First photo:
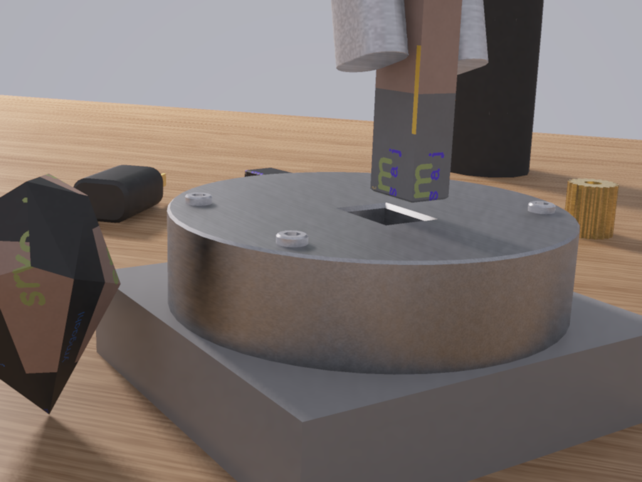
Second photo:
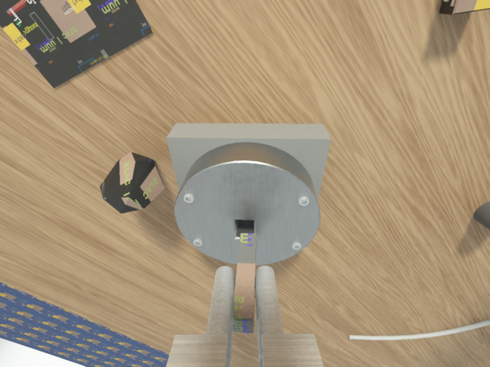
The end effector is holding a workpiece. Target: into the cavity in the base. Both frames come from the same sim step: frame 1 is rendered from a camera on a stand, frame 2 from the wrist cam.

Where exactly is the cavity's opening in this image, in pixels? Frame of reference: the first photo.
[385, 213]

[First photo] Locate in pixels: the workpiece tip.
[408, 195]

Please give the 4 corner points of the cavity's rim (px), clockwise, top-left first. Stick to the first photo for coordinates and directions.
[341, 208], [385, 203], [431, 218], [386, 224]

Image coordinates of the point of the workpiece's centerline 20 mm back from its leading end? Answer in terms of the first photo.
[413, 112]

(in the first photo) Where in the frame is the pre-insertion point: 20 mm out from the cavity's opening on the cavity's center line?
[390, 132]

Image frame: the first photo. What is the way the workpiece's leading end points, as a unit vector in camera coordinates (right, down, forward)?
[-0.03, 0.97, 0.25]

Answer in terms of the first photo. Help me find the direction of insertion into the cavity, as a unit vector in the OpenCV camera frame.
[-0.03, 0.97, 0.25]

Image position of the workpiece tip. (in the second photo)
[248, 240]

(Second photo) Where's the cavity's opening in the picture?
[244, 229]

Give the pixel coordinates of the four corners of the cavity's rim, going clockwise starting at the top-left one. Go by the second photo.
[234, 220], [254, 221], [254, 238], [235, 238]

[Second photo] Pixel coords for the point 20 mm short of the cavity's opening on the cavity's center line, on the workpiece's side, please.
[242, 252]

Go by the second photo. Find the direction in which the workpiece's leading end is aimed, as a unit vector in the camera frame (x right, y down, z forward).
[0.06, -0.60, 0.79]

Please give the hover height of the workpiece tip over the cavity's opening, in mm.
5

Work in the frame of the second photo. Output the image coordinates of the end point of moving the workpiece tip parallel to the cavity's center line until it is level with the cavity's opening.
[248, 234]

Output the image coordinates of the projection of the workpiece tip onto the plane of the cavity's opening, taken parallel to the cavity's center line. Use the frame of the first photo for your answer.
[407, 216]

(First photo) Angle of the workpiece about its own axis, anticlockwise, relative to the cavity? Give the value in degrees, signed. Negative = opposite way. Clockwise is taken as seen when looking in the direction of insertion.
0
